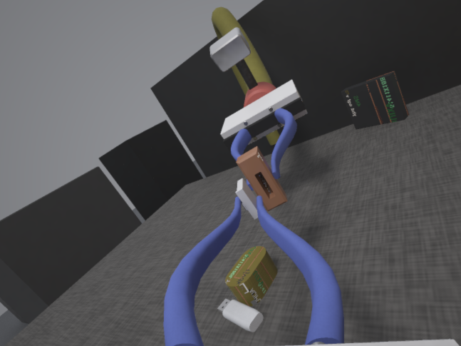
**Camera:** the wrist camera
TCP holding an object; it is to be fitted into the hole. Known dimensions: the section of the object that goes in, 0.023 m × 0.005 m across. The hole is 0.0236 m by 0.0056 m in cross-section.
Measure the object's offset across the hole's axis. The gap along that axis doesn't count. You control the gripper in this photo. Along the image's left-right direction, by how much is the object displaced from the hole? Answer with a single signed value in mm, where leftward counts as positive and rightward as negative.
+13.3 mm

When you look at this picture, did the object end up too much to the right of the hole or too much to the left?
left

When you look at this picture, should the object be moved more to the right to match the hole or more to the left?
right

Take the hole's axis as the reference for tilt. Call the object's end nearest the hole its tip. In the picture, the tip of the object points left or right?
left

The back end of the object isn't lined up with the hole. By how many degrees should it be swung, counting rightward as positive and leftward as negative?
-3°

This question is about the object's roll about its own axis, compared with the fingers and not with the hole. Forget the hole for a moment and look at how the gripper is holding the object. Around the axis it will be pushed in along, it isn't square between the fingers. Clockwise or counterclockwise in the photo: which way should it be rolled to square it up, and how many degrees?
clockwise, 30 degrees

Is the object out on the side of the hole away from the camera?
Yes

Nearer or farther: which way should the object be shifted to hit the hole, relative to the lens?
Nearer

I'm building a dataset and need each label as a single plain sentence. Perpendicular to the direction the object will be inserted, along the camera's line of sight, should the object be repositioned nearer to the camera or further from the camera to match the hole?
It should be repositioned nearer to the camera.
